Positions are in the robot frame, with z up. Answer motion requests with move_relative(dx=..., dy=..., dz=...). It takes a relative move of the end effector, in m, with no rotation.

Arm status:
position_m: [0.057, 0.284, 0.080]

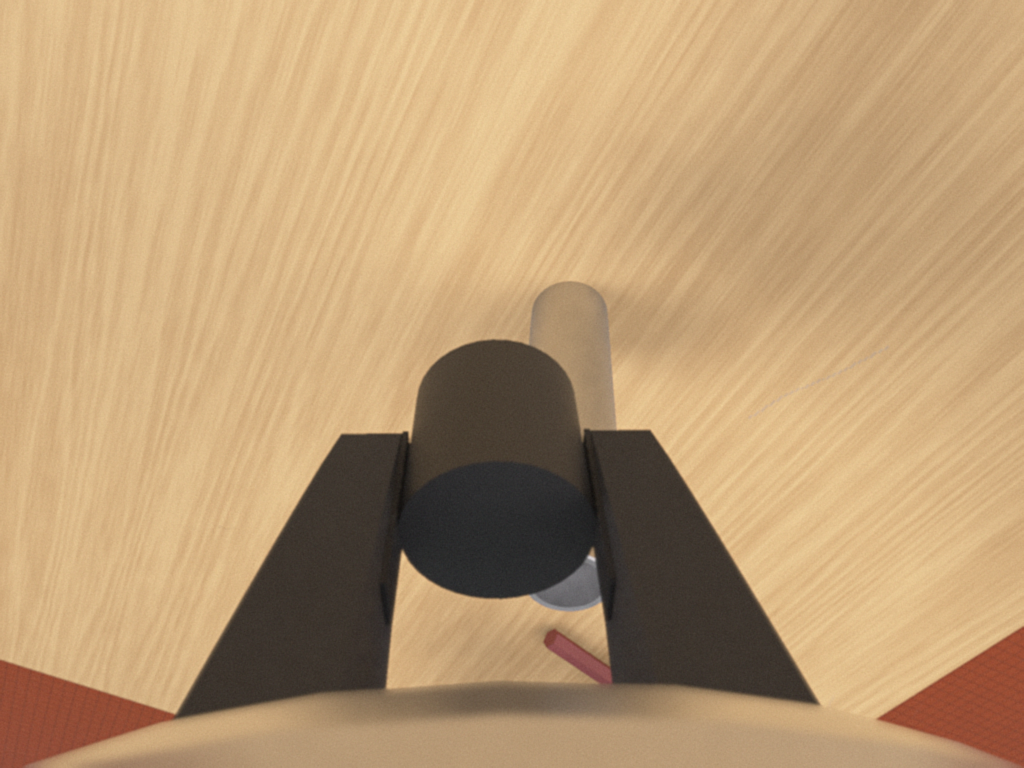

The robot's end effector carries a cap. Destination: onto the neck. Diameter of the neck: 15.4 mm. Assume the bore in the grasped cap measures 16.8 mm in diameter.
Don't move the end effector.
move_relative(dx=0.000, dy=0.000, dz=0.000)
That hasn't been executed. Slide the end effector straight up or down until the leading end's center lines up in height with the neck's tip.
move_relative(dx=0.000, dy=0.000, dz=-0.006)
